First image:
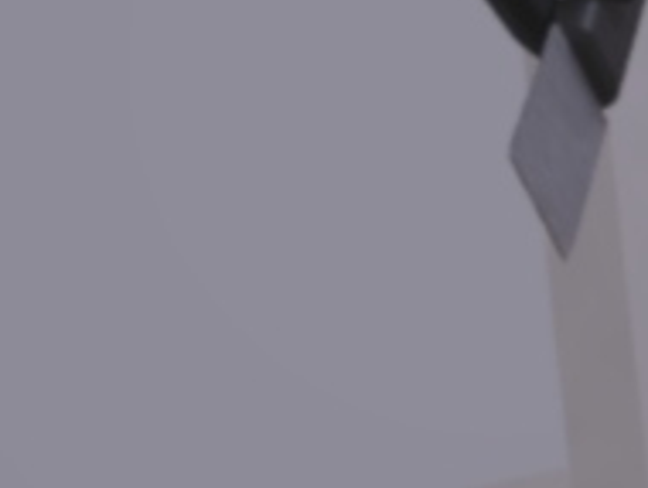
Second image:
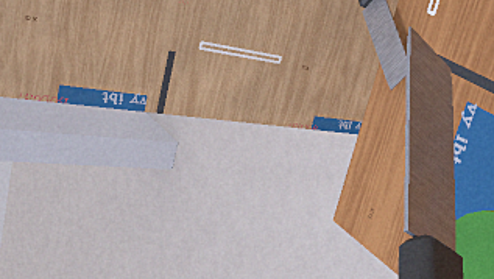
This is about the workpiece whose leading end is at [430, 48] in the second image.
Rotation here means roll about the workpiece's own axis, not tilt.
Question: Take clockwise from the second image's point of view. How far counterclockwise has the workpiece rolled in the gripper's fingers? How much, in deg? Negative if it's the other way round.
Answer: 30
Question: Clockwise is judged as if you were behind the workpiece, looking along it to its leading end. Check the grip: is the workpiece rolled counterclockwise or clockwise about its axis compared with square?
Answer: Counterclockwise
